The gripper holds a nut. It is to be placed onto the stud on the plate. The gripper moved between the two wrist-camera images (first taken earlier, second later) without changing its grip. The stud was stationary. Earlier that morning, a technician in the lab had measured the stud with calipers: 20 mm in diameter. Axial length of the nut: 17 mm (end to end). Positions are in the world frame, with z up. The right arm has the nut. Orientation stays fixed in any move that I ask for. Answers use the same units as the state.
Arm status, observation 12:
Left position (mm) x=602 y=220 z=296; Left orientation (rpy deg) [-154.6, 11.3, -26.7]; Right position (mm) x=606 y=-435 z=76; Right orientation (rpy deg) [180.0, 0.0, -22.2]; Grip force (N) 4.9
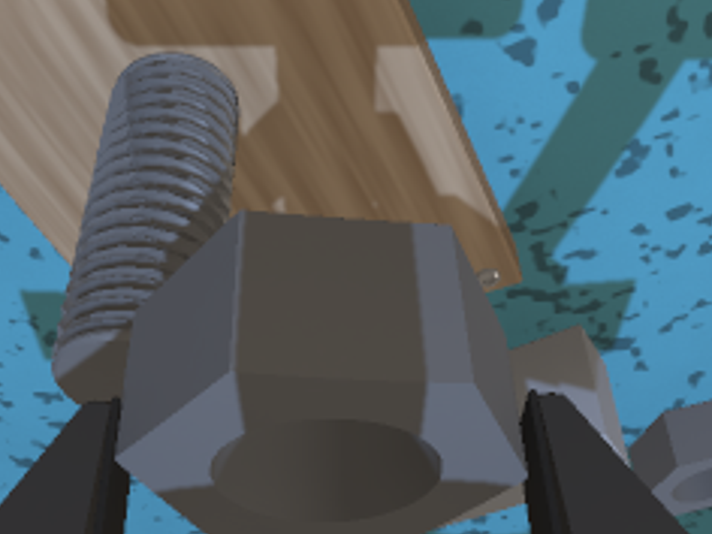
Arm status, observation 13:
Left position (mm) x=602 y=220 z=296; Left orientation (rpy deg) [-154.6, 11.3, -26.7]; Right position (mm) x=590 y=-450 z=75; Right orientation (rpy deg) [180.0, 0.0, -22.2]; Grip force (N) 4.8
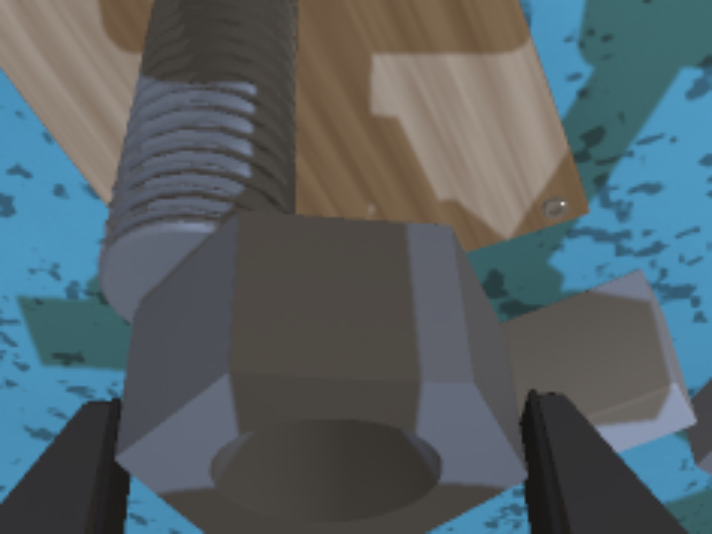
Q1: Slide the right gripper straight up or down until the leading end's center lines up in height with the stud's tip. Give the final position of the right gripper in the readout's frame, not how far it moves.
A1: x=590 y=-450 z=73
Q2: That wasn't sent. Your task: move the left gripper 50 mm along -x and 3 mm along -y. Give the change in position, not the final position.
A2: x=-50 y=-3 z=0
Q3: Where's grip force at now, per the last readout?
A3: 4.8 N
